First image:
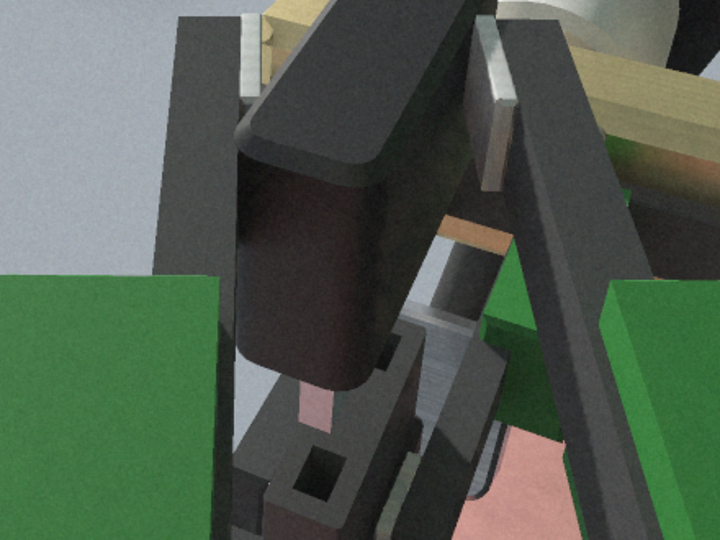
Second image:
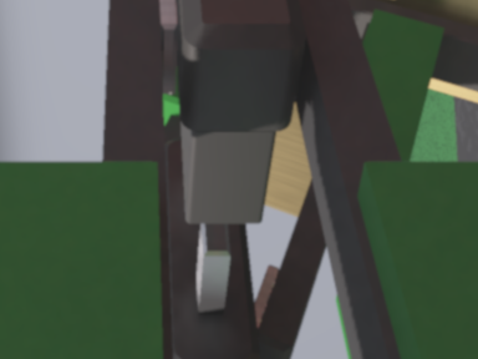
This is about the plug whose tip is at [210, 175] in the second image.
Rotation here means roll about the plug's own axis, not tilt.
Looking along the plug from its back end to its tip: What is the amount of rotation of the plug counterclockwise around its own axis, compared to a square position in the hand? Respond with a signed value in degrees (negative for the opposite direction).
-24
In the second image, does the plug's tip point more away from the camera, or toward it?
Toward
